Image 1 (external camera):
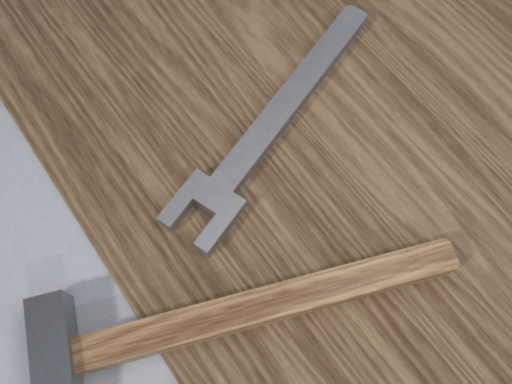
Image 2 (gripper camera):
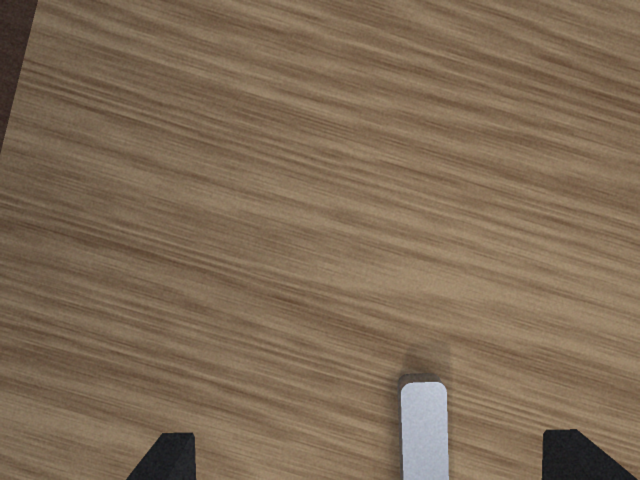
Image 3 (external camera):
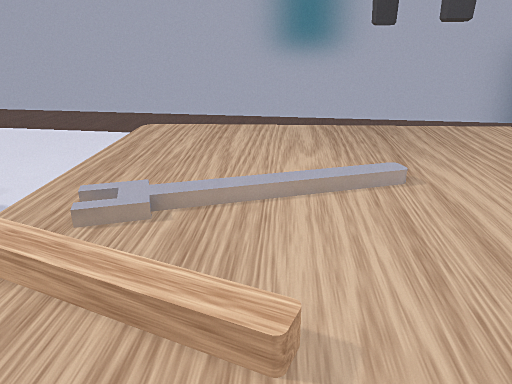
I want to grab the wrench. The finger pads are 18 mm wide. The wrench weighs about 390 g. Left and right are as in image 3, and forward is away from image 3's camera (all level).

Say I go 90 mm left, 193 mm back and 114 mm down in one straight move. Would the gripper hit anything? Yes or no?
Yes
